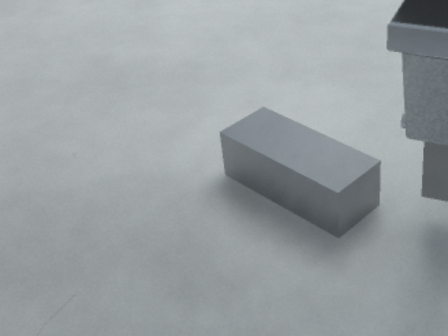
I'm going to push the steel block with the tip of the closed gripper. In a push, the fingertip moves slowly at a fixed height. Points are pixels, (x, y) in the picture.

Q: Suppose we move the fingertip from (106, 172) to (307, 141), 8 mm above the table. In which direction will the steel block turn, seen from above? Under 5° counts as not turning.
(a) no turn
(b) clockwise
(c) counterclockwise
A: b
